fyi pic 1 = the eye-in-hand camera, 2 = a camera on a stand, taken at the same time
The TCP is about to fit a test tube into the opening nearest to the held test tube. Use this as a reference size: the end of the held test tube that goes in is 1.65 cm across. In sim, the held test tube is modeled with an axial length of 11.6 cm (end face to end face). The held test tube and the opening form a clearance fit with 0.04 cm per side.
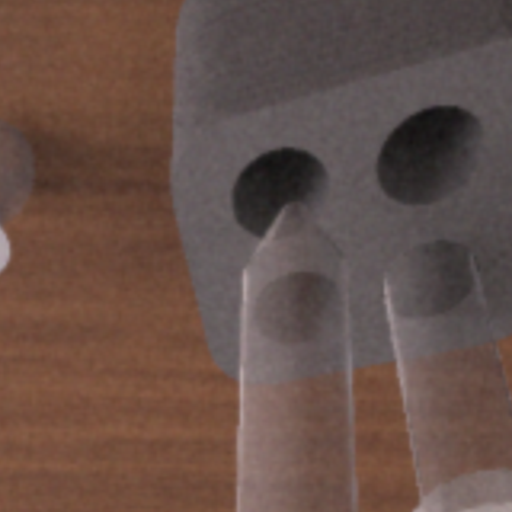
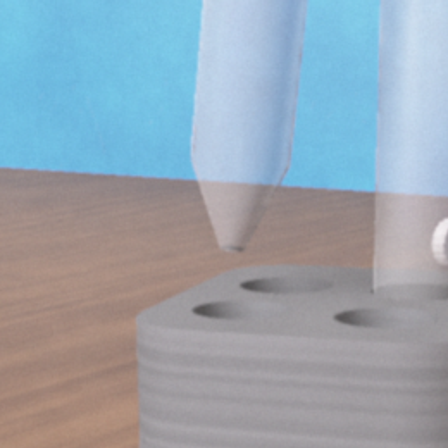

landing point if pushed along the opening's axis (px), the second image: (232, 306)
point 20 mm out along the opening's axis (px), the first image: (286, 265)
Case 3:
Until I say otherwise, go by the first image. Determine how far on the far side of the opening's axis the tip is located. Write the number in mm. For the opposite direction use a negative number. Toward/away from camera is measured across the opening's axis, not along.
-2.7
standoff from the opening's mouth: 9.8 mm
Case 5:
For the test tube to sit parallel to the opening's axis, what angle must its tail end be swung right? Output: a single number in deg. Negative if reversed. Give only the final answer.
3
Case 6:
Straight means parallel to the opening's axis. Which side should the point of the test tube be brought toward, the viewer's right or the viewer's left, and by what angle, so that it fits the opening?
The viewer's left, 3°
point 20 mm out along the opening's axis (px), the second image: (242, 189)
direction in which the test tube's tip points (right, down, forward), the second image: [-0.08, 0.91, 0.42]
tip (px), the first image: (294, 212)
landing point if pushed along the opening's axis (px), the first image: (291, 179)
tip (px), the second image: (232, 249)
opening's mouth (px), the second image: (242, 309)
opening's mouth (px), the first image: (280, 195)
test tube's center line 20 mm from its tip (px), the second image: (243, 129)
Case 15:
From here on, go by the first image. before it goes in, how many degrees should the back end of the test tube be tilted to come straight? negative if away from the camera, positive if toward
+7°
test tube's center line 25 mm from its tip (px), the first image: (295, 325)
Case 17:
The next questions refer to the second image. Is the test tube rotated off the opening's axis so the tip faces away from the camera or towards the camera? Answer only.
away
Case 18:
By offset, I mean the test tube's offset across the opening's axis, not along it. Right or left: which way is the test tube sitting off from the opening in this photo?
left
